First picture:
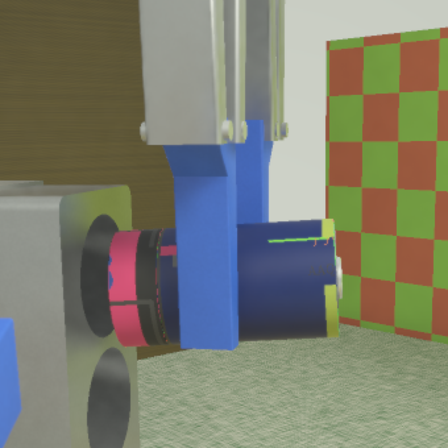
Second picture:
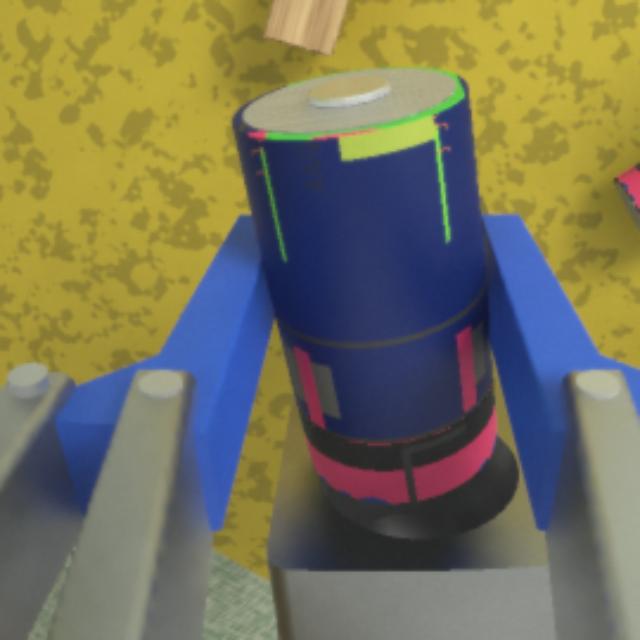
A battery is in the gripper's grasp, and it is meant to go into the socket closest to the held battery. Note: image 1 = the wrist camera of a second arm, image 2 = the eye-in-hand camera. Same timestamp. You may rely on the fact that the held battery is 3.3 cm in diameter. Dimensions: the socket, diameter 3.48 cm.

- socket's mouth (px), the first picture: (104, 276)
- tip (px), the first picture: (121, 289)
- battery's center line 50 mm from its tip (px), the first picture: (297, 279)
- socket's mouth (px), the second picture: (419, 468)
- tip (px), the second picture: (402, 437)
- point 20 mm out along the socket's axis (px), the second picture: (422, 373)
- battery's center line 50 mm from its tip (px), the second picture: (360, 170)
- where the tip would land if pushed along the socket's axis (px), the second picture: (402, 453)
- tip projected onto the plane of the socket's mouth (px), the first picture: (108, 288)
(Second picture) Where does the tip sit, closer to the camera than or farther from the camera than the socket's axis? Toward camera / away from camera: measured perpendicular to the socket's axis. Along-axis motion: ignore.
farther
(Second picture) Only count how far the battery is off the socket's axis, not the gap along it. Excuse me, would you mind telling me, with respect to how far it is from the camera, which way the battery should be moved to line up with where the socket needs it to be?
Nearer the camera
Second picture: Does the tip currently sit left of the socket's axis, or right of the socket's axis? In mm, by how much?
left, 3.0 mm
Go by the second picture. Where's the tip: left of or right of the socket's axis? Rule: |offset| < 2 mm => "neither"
left
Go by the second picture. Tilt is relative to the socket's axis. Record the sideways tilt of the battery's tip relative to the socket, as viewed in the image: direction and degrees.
Right, 7.6°
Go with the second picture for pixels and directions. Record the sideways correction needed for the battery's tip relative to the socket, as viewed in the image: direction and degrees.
Left, 7.6°
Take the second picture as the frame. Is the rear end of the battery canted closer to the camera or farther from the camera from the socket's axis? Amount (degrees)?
closer, 3.5°
